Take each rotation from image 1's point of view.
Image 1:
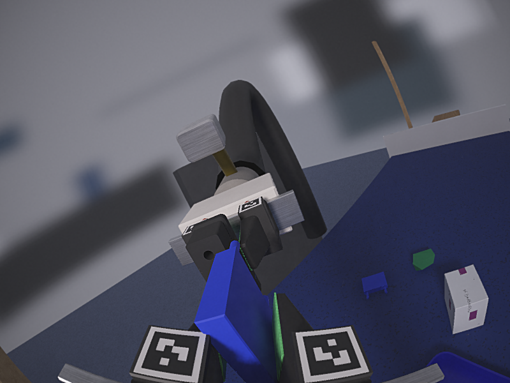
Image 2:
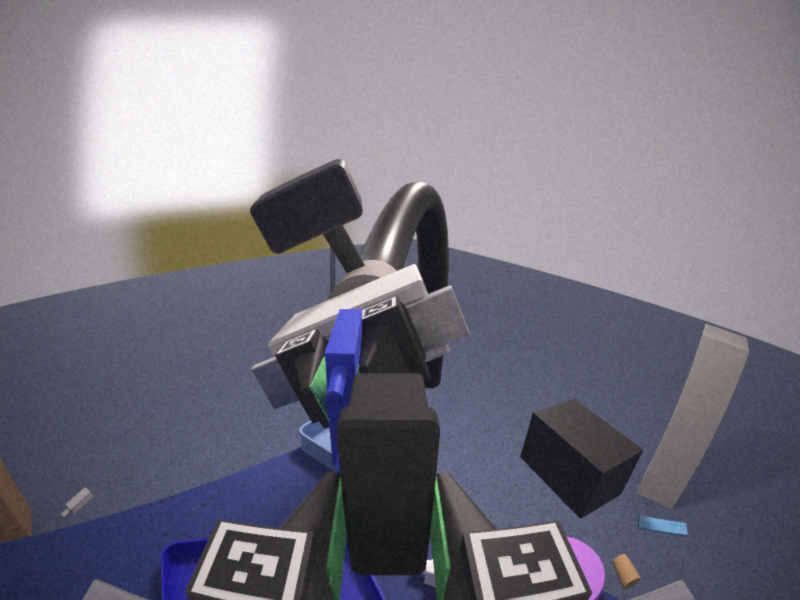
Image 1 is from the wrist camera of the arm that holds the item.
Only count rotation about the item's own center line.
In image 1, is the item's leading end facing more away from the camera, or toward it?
Away
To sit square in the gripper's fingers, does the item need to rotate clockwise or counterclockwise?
Clockwise
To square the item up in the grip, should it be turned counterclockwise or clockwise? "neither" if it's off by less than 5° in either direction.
Clockwise
